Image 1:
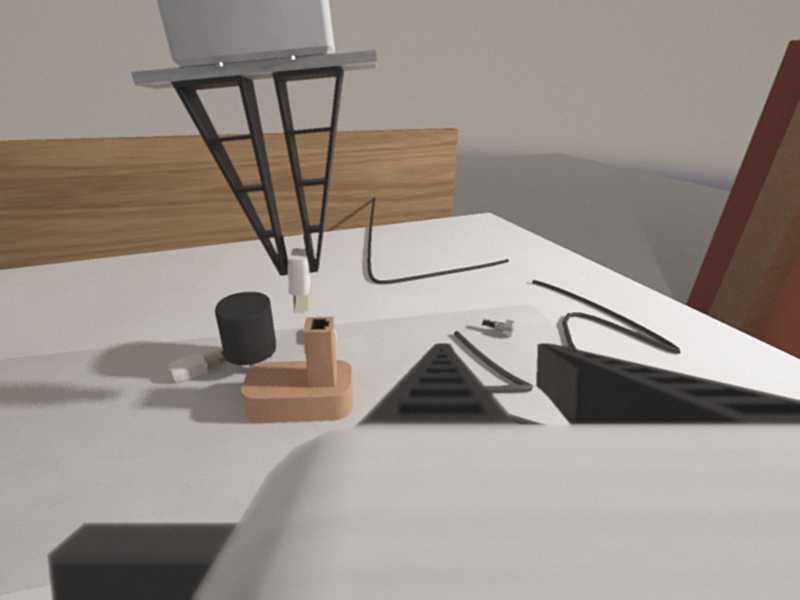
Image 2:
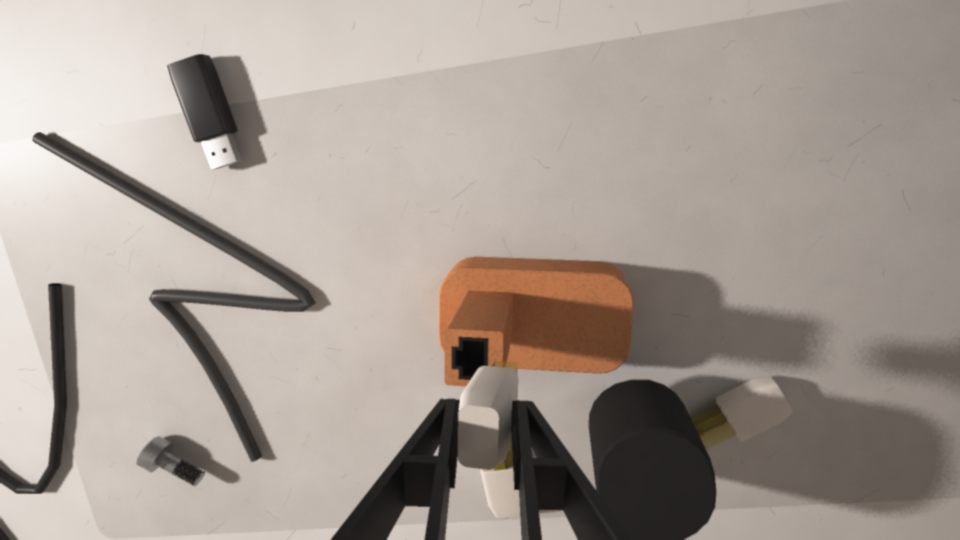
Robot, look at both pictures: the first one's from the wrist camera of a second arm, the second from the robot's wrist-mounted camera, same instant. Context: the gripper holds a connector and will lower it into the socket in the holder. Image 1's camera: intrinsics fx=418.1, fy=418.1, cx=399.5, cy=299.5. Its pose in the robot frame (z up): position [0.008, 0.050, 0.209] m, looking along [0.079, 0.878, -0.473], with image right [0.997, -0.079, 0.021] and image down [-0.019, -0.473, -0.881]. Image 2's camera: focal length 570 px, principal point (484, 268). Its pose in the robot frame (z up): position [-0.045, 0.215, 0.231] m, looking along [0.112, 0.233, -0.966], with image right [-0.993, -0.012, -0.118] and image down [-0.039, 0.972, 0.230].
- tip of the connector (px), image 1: (300, 308)
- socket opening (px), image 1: (318, 324)
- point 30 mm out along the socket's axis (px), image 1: (315, 282)
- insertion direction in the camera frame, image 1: [-0.02, 0.88, 0.47]
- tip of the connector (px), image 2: (505, 380)
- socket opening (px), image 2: (473, 358)
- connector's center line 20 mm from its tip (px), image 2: (493, 406)
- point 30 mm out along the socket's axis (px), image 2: (457, 403)
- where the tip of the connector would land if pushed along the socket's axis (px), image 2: (508, 365)
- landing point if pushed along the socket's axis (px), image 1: (301, 323)
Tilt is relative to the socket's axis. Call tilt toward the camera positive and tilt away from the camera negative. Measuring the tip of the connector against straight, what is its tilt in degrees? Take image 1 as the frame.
-5°
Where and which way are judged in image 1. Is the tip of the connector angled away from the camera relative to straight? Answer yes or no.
yes
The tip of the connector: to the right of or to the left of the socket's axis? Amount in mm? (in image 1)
11 mm left
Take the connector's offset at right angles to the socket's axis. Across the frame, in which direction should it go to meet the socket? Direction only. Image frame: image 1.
right
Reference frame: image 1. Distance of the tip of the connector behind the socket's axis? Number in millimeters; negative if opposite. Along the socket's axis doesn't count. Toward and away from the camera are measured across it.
3
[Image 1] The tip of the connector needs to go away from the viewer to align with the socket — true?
no
